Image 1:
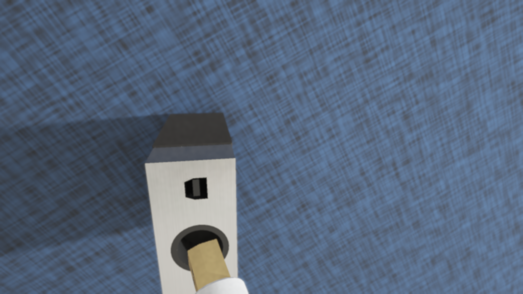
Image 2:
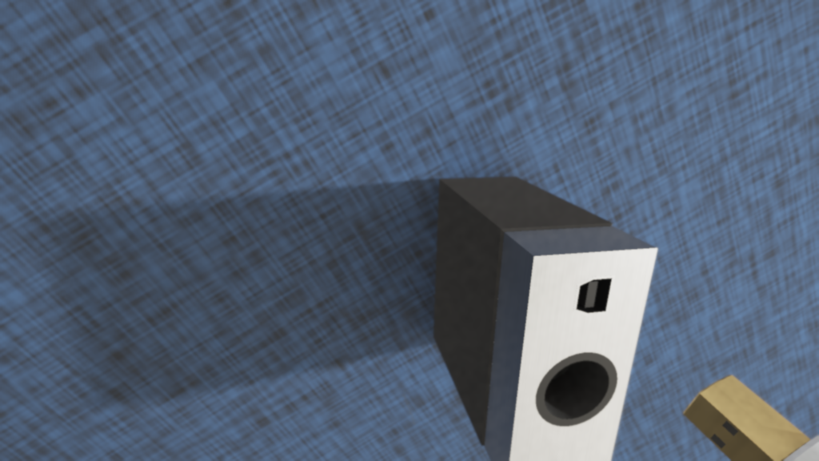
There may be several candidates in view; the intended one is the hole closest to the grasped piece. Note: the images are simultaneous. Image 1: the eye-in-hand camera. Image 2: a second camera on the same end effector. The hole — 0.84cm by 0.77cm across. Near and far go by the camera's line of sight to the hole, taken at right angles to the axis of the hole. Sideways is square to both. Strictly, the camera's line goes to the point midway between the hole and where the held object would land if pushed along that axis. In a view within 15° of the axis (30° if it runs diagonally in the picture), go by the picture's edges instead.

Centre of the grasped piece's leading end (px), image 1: [202, 252]
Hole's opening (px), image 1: [196, 188]
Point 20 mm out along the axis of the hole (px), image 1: [194, 222]
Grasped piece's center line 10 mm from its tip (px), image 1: [213, 288]
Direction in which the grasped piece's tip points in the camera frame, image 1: [-0.42, -0.55, 0.73]
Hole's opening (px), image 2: [593, 296]
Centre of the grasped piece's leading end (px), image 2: [704, 395]
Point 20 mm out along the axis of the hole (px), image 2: [660, 348]
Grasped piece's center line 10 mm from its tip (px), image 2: [767, 452]
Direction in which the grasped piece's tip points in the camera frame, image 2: [-0.42, -0.55, 0.73]
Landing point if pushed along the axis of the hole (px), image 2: [599, 309]
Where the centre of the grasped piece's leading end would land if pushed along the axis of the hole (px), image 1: [203, 197]
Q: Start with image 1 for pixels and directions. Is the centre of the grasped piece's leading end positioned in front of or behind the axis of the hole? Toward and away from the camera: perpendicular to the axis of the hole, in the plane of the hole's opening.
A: Behind
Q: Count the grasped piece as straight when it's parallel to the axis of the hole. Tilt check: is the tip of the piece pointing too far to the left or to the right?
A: left
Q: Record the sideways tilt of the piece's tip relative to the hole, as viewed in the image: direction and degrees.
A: Left, 16°
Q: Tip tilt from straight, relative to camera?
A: 15° toward the camera.
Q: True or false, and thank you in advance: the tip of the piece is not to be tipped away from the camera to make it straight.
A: False
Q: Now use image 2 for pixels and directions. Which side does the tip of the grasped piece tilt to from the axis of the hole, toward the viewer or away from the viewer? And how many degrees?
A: 21° toward
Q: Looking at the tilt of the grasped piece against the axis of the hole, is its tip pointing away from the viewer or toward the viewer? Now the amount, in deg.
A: 21° toward
